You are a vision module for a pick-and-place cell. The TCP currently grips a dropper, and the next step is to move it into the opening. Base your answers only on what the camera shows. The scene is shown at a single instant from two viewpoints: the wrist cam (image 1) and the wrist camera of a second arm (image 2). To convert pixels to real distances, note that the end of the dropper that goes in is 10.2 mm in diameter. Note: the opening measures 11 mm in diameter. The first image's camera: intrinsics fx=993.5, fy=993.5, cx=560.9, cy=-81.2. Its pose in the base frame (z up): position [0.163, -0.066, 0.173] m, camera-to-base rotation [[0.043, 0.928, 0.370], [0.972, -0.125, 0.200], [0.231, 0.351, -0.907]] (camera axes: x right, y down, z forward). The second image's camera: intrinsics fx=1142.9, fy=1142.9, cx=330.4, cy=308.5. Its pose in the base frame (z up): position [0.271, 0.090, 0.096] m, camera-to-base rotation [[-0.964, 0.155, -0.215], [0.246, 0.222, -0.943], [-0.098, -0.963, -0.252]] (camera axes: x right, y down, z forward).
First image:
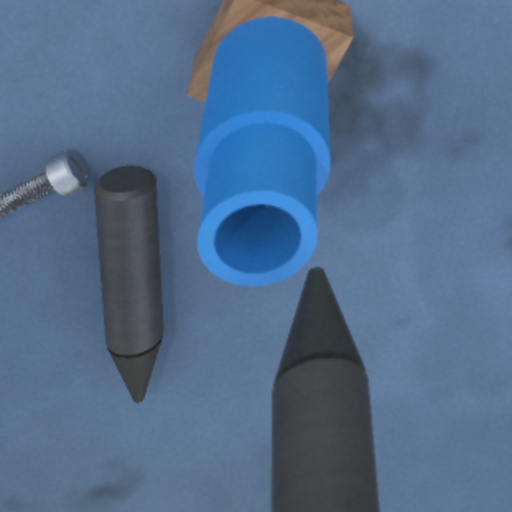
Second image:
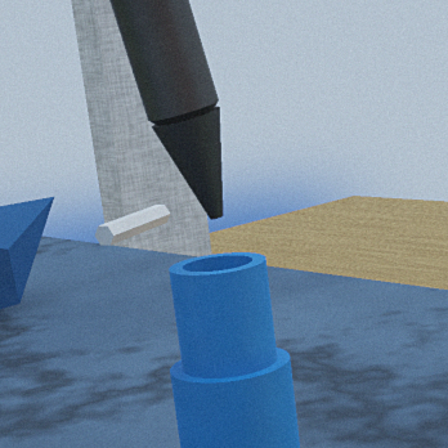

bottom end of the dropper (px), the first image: (316, 272)
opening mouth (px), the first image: (258, 239)
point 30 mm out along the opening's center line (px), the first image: (244, 425)
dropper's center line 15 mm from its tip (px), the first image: (320, 379)
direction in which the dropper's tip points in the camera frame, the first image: [-0.24, -0.51, 0.83]
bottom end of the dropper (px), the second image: (216, 217)
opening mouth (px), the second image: (217, 263)
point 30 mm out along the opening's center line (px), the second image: (192, 67)
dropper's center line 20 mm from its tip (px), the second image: (175, 84)
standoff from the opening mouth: 8 mm
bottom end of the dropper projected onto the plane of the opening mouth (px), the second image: (223, 272)
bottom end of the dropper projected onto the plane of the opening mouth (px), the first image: (315, 230)
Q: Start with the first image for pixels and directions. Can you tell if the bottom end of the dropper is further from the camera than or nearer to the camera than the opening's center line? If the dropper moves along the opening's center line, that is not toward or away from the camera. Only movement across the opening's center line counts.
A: nearer
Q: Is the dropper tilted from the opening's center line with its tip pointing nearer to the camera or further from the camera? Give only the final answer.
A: nearer
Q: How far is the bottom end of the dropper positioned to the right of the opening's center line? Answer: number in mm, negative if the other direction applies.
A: 7
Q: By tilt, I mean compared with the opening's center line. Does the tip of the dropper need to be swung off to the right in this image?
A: Yes.
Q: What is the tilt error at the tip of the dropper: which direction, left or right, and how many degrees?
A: Left, 2°
